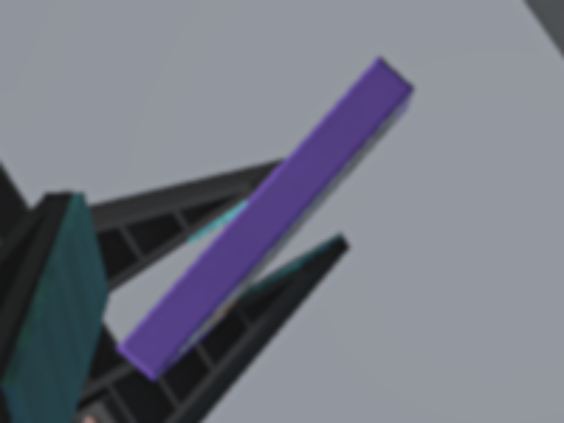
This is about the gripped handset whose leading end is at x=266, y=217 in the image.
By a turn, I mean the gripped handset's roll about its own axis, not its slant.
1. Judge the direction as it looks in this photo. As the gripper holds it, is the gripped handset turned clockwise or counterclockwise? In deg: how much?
Counterclockwise, 16.1 degrees

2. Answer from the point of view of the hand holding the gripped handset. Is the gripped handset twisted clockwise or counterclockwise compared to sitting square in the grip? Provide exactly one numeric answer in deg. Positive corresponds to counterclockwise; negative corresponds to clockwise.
-16.1

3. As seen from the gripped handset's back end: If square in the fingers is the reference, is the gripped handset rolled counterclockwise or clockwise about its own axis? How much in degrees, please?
Clockwise, 16.1 degrees

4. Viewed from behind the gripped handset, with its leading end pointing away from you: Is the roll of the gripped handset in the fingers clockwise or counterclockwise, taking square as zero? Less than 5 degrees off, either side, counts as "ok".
Clockwise
